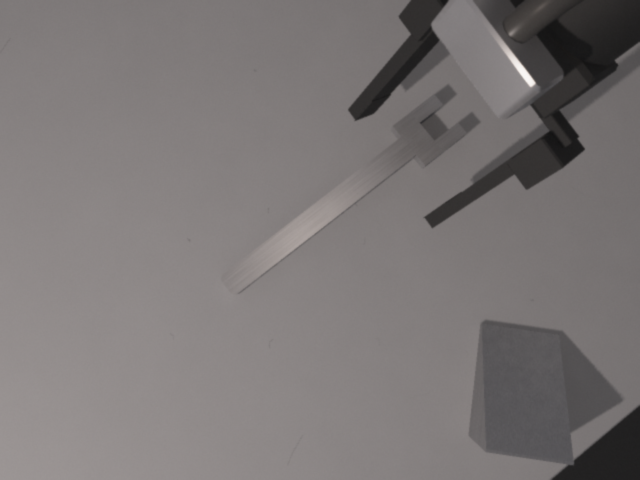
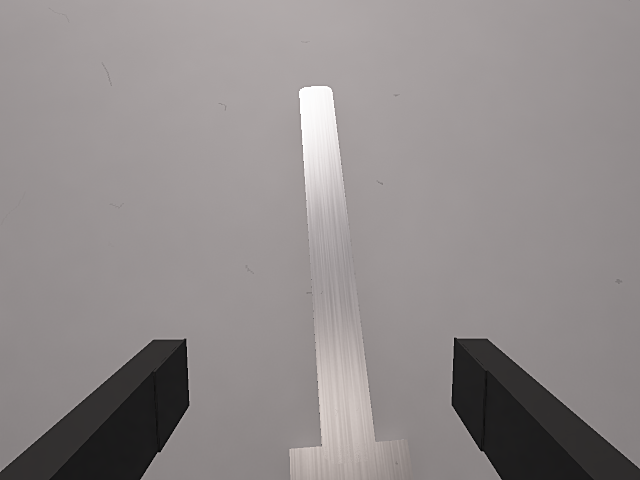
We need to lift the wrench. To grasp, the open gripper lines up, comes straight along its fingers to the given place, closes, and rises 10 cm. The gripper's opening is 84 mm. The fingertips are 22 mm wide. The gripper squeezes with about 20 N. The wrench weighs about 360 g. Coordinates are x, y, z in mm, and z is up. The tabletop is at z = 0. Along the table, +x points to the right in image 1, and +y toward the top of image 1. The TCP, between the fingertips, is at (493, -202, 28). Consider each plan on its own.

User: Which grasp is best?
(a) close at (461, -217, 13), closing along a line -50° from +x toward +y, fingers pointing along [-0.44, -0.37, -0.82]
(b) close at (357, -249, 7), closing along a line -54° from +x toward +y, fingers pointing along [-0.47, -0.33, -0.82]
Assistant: (a)

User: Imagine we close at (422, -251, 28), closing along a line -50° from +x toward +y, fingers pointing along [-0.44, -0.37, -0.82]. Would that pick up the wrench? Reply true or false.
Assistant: false

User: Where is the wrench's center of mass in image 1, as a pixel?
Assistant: (350, 192)

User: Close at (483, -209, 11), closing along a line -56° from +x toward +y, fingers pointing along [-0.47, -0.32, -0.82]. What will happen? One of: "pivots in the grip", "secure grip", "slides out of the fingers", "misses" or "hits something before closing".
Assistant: secure grip

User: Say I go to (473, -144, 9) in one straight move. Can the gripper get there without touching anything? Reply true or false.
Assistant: false

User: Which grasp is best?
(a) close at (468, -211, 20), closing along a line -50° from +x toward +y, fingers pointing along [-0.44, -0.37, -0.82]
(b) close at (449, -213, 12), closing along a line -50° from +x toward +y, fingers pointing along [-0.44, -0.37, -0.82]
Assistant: (b)

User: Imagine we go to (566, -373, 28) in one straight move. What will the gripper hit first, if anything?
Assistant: The steel wedge

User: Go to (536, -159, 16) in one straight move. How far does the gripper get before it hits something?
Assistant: All the way
